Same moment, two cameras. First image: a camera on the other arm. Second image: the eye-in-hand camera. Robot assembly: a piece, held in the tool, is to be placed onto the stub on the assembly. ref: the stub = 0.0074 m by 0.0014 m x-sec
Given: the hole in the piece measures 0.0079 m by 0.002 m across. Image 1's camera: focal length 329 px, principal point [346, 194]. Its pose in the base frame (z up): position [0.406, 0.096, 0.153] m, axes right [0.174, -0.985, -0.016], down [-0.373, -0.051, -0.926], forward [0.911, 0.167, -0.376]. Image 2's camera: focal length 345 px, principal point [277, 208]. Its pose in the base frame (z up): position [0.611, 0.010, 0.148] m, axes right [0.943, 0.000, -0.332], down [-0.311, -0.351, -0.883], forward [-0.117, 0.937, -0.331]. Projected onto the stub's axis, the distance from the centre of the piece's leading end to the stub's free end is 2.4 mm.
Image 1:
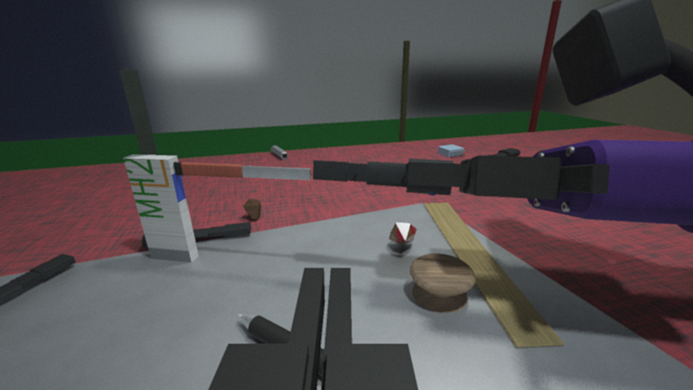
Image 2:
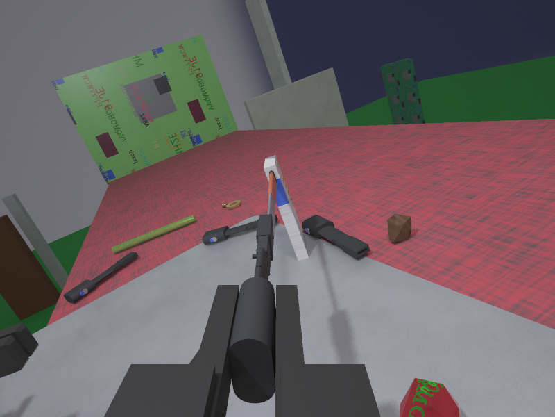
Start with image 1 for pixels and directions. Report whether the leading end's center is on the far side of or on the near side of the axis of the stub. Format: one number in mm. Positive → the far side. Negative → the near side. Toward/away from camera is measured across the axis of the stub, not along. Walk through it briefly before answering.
Image 1: leading end at [314, 169], stub at [310, 174]
Image 2: leading end at [266, 226], stub at [270, 230]
Let g be the gap along the axis, d the offset away from image 1's camera, and s the offset downward in image 1
s ≈ -2.9 mm
In image 1 it looks 1.9 mm out along the axis: 0.96 g + 0.27 d = 1.9
In image 2 it looks -1.7 mm across the axis (right is positive): 1.0 d + 0.06 s = -1.7
Solving: g = 2.4 mm, d = -1.5 mm
Final answer: -1.5
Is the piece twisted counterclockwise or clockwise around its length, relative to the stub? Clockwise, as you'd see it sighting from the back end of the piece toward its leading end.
Clockwise
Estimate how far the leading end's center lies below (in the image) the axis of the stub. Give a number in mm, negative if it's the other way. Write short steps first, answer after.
Leading end at [314, 169], stub at [310, 174]
Gap along the axis ≈ 2.4 mm
Pushed straight on, it lands at [310, 169]
Its miss has a component of 4.9 px toward the top of the picture
Scale that way ≈ 1.68 px/mm
Offset = 4.9 / 1.68 = 2.9 mm
Final answer: -2.9
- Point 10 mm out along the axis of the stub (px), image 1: [327, 175]
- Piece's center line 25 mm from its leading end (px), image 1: [355, 172]
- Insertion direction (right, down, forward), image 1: [-0.98, -0.05, 0.17]
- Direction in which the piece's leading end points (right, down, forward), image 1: [-0.98, -0.07, 0.18]
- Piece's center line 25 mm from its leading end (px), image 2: [263, 254]
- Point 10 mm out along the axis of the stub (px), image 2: [270, 239]
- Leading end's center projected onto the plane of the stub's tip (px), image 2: [266, 224]
